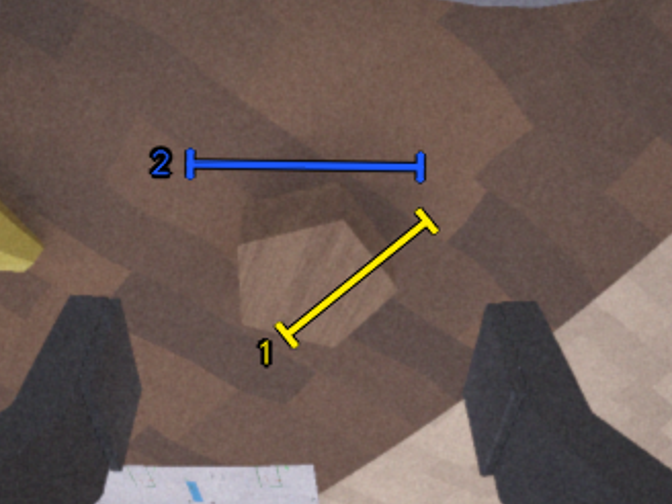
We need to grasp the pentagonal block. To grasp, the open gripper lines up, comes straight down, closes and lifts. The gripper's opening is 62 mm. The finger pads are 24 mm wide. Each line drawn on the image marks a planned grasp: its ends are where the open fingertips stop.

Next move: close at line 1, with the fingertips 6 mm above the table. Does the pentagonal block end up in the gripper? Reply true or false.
true
